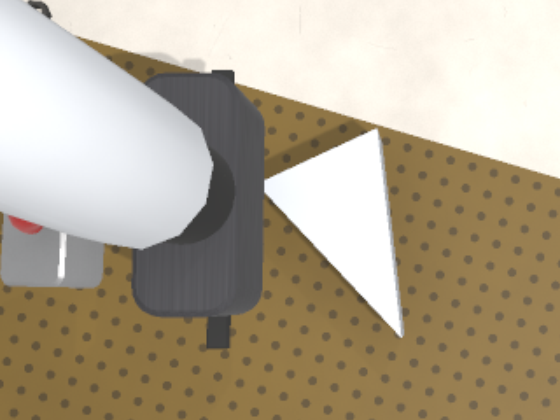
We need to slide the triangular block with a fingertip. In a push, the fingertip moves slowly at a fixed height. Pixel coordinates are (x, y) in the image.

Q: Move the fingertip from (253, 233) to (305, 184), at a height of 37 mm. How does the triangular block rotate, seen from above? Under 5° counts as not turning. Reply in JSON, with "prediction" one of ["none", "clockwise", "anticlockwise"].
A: {"prediction": "clockwise"}
